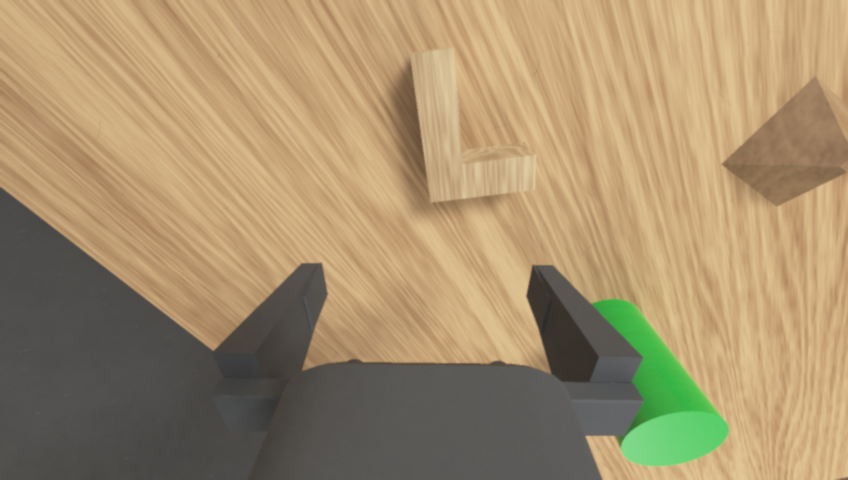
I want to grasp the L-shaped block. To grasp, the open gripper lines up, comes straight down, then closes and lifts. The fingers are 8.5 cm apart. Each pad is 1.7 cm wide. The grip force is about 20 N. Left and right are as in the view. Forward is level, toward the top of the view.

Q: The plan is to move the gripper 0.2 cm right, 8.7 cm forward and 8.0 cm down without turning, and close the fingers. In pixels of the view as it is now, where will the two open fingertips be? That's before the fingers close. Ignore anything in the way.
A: (346, 36) and (520, 36)

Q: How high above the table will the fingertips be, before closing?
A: 1.4 cm

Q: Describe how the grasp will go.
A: It's held firmly, and lifts cleanly.

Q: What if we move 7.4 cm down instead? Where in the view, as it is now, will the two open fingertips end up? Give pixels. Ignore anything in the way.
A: (357, 204) and (497, 205)

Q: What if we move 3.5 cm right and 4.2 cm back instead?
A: (411, 348) and (588, 350)
